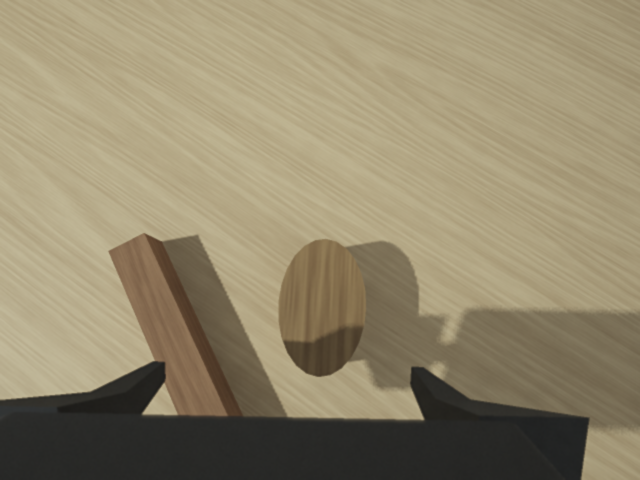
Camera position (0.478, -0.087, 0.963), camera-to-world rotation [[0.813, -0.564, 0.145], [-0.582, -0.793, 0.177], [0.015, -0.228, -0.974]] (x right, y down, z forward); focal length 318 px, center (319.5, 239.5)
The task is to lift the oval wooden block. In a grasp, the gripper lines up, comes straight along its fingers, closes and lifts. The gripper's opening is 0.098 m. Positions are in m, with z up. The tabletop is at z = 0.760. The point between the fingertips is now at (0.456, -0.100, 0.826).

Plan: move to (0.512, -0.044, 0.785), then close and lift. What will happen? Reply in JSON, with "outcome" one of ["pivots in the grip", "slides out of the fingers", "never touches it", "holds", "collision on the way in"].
{"outcome": "never touches it"}

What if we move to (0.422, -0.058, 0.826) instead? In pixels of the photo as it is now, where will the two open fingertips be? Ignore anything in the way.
(40, 335) and (281, 340)
